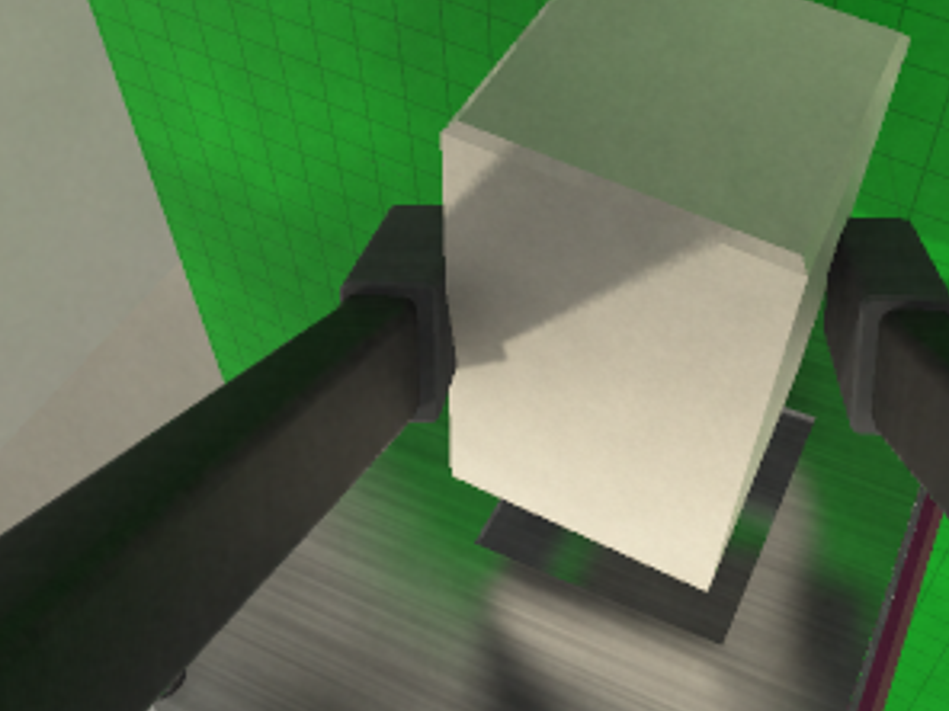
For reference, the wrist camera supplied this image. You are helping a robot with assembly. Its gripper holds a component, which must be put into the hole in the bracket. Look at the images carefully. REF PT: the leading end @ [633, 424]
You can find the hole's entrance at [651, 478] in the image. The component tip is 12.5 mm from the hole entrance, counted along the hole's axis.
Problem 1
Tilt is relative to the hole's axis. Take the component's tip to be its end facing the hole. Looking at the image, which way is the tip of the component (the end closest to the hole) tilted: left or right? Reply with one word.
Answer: left

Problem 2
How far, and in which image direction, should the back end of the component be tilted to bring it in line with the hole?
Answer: 9° to the left

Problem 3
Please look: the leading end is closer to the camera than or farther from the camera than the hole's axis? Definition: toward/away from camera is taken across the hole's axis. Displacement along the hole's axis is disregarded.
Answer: farther

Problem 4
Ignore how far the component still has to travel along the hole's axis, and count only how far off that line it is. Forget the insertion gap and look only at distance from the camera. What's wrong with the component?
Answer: Too far from the camera.

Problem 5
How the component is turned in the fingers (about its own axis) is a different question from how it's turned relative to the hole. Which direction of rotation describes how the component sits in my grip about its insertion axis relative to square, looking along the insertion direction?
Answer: Clockwise

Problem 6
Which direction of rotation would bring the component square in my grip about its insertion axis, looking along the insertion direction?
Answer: Counterclockwise

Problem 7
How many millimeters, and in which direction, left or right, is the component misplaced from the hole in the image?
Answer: 1.9 mm, left

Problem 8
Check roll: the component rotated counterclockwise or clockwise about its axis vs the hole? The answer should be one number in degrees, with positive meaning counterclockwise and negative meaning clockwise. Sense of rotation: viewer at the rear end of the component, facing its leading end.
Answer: 1

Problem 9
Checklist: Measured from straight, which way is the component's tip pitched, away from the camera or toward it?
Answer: The tip is pitched 4° away from the camera.
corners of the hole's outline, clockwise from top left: [593, 342], [816, 417], [722, 645], [473, 543]
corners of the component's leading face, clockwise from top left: [575, 290], [786, 378], [701, 584], [463, 476]
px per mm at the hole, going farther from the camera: 5.7
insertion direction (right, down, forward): [0.04, 0.73, 0.68]
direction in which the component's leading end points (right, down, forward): [-0.12, 0.70, 0.71]
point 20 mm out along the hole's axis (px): [643, 403]
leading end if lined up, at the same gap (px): [646, 433]
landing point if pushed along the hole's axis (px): [638, 469]
